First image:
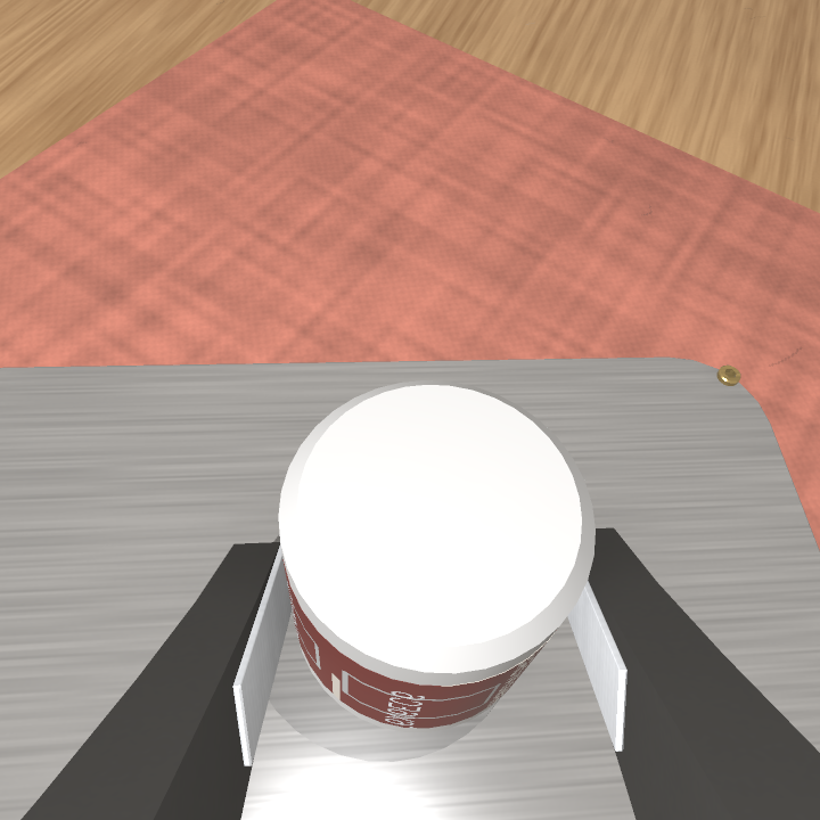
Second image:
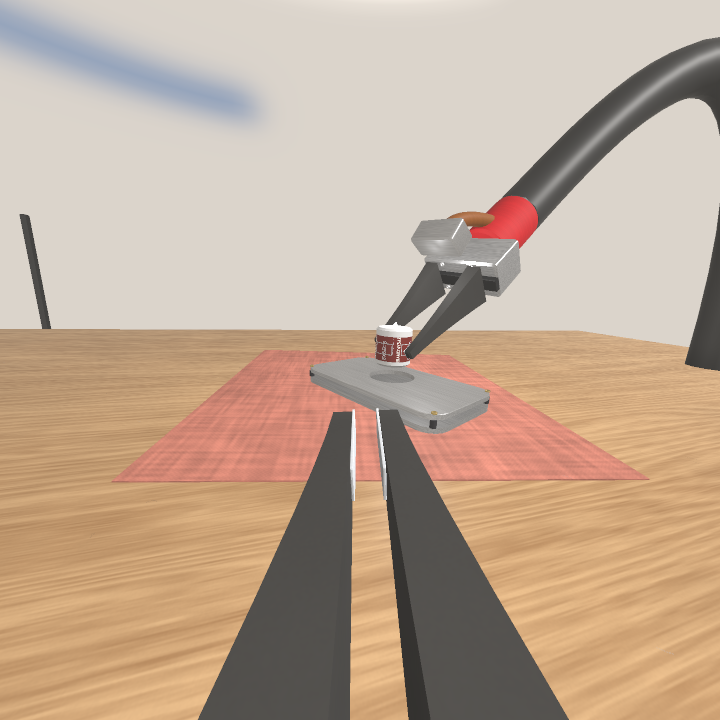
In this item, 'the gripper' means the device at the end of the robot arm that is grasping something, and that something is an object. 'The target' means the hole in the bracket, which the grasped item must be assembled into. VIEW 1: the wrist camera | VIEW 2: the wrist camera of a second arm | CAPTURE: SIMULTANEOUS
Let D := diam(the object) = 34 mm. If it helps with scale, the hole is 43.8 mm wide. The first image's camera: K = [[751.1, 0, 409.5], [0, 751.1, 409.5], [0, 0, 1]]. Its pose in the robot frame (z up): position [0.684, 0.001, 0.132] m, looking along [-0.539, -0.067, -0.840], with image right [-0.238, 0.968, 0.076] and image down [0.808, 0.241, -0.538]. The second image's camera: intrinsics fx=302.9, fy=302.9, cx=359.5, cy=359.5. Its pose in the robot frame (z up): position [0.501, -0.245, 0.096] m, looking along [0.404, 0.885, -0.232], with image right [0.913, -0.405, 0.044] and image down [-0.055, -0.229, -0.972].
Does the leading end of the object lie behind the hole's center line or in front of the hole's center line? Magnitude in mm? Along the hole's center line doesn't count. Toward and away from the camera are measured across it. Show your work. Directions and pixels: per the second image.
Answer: The second image: lower end at (392, 363), hole at (391, 376)
The first image: lower end at (414, 609), hole at (385, 611)
Let g be the gap along the axis, d the offset away from the second image's camera, and s the offset to the right in the second image
s ≈ -0.4 mm
In the second image it looks 12.1 mm out along the axis: 0.96 g + 0.28 d = 12.1
In the first image it looks 4.1 mm across the axis (right is positive): 0.8 d - 0.6 s = 4.1
Solving: g = 11.2 mm, d = 4.8 mm
Final answer: 4.8 mm behind
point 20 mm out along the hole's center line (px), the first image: (392, 565)
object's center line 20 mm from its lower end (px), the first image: (427, 557)
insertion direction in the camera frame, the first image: [-0.08, 0.54, 0.84]
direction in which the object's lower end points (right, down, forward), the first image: [-0.07, 0.54, 0.84]
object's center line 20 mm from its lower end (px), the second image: (393, 343)
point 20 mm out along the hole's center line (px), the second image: (393, 355)
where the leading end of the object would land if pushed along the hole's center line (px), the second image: (391, 374)
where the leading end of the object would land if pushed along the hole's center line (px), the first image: (408, 631)
